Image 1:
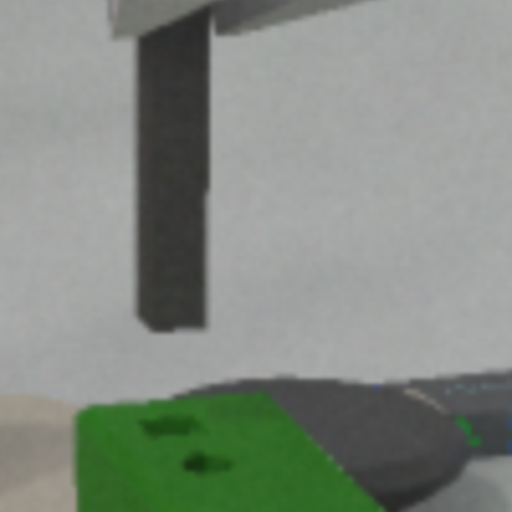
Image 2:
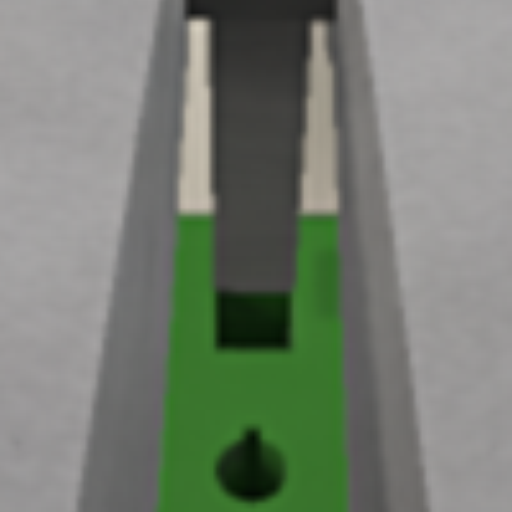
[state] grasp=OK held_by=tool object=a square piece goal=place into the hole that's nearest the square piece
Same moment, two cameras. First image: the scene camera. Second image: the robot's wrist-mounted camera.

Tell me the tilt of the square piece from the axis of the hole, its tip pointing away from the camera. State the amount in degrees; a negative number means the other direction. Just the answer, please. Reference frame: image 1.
0

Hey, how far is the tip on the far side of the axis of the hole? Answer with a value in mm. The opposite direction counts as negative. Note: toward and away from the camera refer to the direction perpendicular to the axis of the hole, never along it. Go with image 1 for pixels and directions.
-0.1

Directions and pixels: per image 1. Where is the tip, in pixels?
(172, 323)

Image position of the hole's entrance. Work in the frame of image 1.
(171, 425)

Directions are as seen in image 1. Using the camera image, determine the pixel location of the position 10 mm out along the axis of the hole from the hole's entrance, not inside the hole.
(171, 357)

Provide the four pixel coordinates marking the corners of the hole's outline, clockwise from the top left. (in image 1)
(135, 418), (192, 414), (208, 431), (150, 436)

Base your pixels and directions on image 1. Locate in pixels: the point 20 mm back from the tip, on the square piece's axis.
(172, 182)

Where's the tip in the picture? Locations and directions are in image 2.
(255, 255)

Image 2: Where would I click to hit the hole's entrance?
(254, 315)

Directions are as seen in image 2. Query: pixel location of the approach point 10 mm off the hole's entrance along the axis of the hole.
(254, 275)

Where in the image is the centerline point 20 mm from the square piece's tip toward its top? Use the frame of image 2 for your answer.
(257, 157)

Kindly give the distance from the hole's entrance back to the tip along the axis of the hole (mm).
15.0

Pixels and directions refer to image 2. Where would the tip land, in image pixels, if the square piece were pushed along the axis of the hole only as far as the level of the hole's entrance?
(254, 315)

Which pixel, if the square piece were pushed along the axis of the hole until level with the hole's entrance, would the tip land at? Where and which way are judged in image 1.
(171, 425)

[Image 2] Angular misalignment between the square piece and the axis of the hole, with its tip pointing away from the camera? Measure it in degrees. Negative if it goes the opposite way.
0
